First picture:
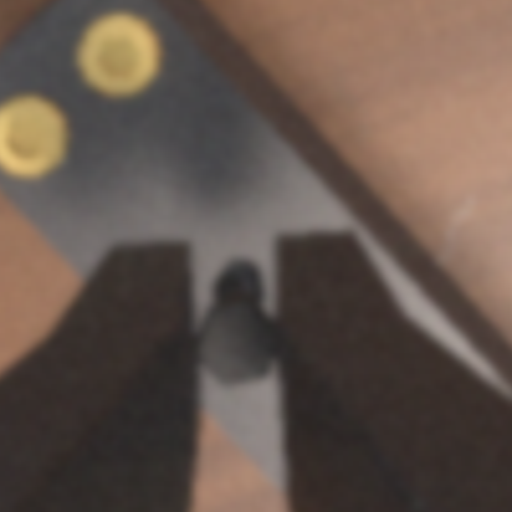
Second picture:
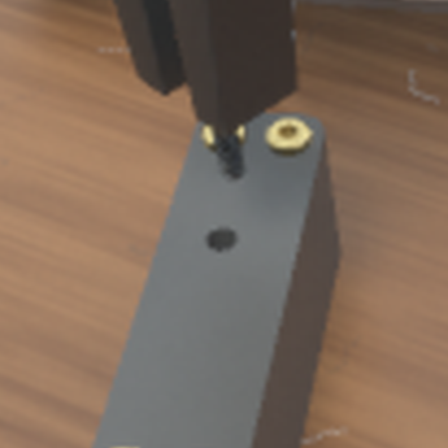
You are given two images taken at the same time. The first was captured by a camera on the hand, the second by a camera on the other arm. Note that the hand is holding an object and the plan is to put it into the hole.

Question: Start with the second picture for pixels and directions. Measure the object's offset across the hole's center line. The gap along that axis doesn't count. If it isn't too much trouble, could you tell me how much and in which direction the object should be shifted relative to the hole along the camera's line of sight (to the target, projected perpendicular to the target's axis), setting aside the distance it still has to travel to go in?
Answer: 1.3 mm toward the camera
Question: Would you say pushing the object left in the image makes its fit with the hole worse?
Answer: No
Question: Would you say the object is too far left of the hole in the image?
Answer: No
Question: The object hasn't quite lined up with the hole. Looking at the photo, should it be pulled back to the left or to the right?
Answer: It should be pulled back to the left.
